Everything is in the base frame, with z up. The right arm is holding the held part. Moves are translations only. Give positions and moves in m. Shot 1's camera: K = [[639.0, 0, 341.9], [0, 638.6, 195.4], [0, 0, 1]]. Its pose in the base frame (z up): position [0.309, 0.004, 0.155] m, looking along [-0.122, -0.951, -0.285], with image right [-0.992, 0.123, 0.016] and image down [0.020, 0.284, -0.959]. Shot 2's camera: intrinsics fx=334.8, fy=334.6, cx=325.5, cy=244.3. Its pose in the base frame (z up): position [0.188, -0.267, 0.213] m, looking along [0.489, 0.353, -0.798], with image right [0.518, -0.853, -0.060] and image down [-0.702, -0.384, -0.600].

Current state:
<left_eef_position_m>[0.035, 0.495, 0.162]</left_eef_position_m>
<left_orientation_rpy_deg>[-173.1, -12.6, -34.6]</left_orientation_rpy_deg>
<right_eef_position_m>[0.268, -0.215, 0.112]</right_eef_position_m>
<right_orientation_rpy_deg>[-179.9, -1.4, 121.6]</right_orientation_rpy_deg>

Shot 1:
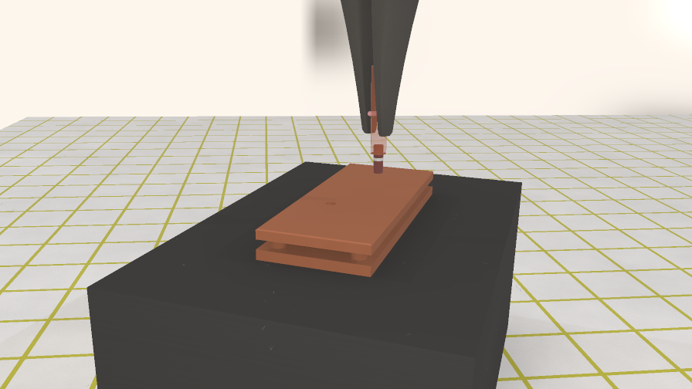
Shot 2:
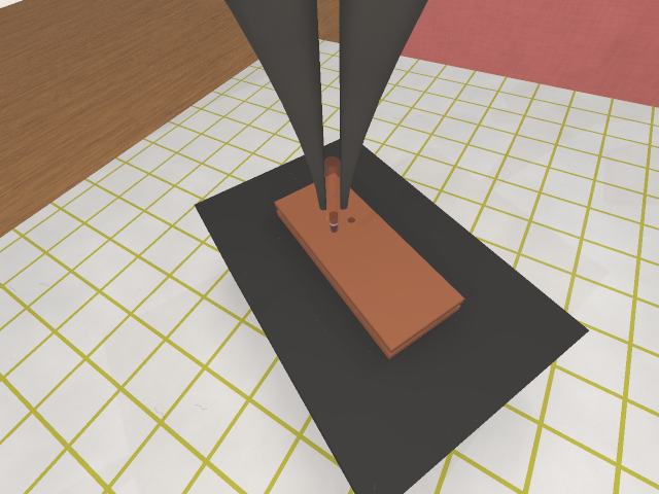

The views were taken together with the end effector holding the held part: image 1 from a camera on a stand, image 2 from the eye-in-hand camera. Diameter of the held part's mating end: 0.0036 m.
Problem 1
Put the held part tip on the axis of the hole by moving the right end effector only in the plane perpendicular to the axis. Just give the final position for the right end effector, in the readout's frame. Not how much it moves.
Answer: [0.285, -0.214, 0.112]

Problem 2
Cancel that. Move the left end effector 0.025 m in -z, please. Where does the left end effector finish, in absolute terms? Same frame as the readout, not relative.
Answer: [0.035, 0.495, 0.137]

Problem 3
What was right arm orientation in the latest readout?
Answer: [-179.9, -1.4, 121.6]
